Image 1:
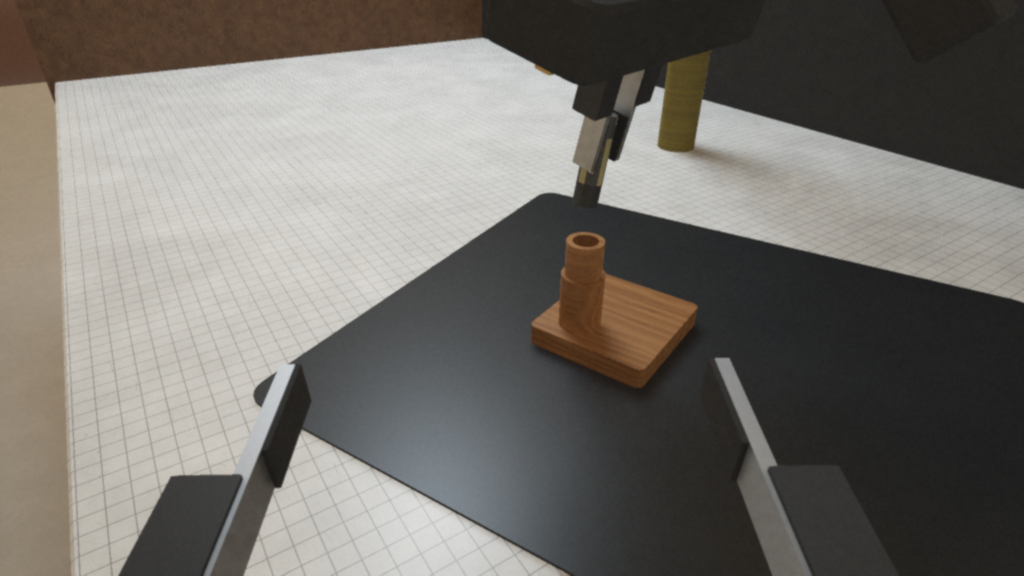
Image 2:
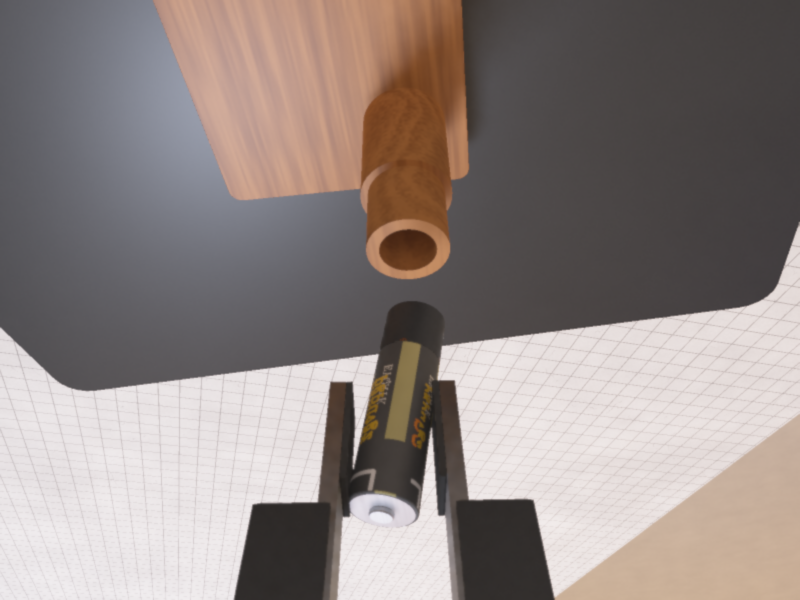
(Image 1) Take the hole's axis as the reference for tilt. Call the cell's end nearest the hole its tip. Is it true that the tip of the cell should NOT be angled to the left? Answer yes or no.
yes
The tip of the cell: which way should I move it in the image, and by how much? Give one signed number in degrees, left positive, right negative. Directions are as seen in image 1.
-8°
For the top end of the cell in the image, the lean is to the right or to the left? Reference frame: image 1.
right
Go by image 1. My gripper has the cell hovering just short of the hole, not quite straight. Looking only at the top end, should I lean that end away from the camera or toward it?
Toward the camera.
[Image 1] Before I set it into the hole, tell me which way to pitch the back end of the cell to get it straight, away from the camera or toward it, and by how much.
Toward the camera by 6°
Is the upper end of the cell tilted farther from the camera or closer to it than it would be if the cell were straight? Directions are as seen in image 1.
farther
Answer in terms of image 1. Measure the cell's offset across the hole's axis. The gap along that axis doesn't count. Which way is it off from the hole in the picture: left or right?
Left
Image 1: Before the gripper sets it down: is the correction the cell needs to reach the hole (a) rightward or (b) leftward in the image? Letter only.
a
